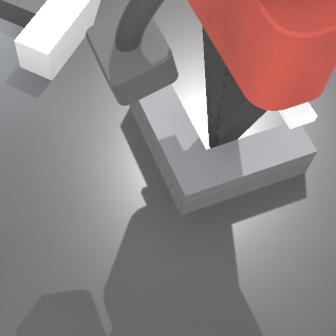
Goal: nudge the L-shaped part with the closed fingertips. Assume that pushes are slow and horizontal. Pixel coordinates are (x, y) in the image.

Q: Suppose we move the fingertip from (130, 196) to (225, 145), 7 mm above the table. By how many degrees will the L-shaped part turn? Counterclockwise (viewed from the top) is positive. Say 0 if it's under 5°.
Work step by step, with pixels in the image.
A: In the image, it goes mostly right.
The center of mass is at (207, 150). Projected to the push's height, it's at (205, 156).
The push's line passes through the center of mass.
Pushing right, through the center of mass, slides it with almost no turn.
Answer: 0
